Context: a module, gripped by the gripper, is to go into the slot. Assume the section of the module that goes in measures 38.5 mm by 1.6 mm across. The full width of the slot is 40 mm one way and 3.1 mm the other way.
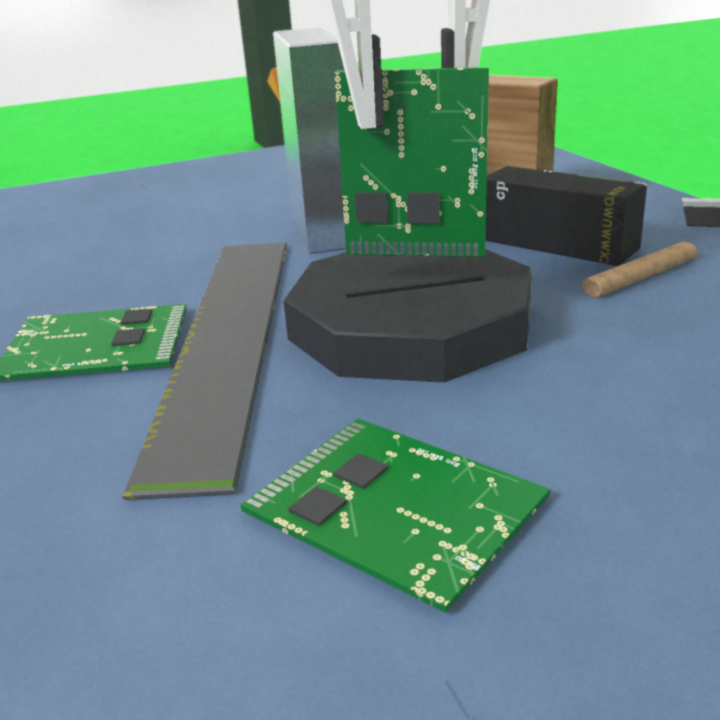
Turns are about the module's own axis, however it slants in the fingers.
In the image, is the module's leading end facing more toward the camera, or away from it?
away
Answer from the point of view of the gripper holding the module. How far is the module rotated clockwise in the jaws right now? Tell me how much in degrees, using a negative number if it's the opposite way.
21
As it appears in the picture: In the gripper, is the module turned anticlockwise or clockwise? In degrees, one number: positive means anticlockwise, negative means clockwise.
-21
